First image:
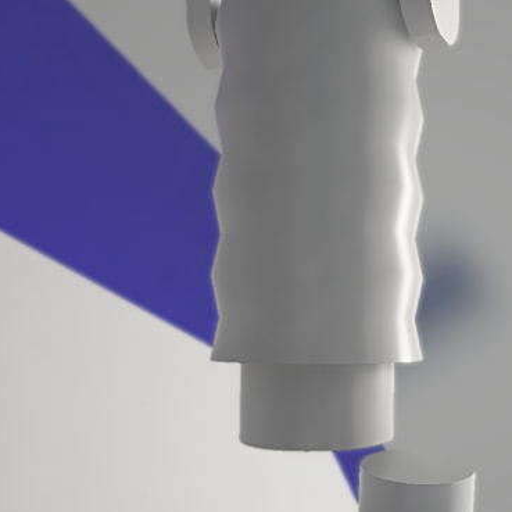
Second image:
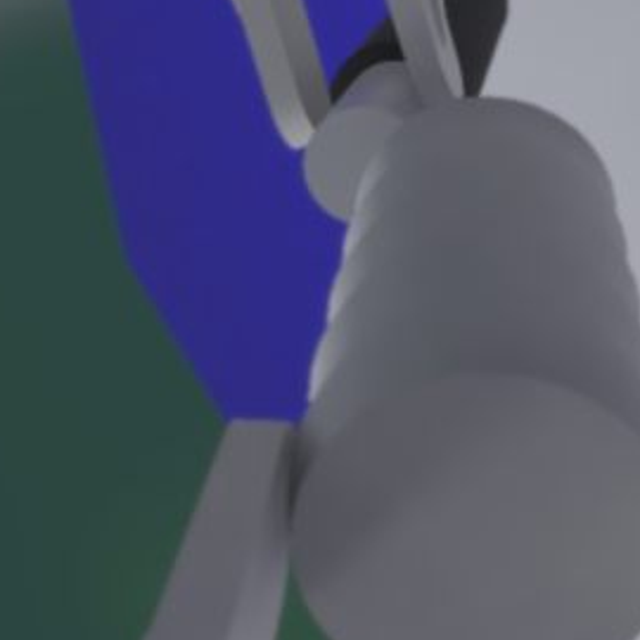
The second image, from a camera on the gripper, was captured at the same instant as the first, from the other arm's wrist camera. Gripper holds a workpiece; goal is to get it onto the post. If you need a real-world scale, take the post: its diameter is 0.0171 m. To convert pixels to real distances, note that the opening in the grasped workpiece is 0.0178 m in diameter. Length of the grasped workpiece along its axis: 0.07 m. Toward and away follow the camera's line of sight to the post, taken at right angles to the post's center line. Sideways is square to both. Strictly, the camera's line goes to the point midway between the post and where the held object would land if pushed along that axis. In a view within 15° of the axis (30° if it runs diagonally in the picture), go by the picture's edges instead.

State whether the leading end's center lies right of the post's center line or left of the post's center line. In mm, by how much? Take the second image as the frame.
Right, 16 mm
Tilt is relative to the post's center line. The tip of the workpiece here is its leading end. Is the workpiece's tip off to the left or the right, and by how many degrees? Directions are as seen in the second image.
The left, 6°
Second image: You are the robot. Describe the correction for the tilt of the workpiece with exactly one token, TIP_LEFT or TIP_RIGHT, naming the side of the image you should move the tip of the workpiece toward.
TIP_RIGHT
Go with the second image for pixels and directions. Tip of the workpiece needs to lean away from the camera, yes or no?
Yes
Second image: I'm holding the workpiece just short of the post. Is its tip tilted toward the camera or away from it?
Toward the camera.
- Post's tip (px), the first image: (417, 465)
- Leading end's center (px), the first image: (317, 439)
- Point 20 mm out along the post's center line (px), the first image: (425, 331)
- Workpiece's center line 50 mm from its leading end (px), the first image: (320, 125)
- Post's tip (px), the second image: (364, 166)
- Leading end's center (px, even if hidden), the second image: (486, 179)
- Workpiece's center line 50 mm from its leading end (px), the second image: (485, 392)
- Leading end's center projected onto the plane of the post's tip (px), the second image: (487, 176)
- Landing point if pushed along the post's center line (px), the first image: (316, 448)
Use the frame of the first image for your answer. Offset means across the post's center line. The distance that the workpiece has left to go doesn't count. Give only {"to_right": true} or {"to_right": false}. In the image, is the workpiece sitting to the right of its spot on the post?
{"to_right": false}
